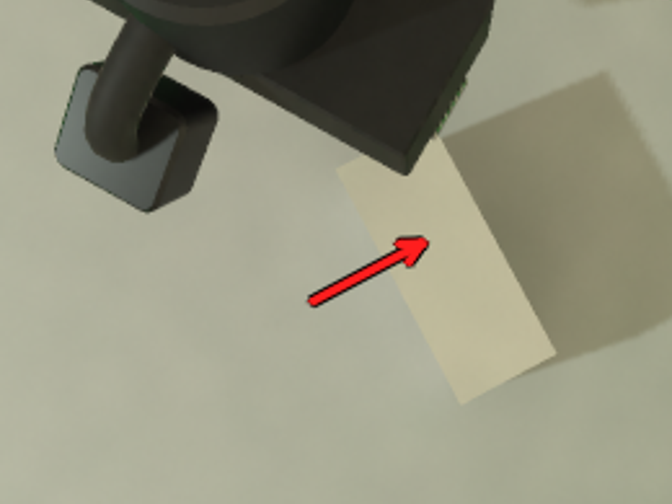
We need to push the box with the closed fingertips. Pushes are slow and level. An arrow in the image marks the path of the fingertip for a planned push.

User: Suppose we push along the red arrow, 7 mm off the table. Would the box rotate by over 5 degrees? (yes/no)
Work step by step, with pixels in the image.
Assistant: The push goes from (312, 301) to (422, 243).
In the image, it goes mostly right.
The center of mass is at (444, 265).
The push's line passes above the center of mass.
Pushing right, above the center of mass, turns it clockwise.
Answer: yes
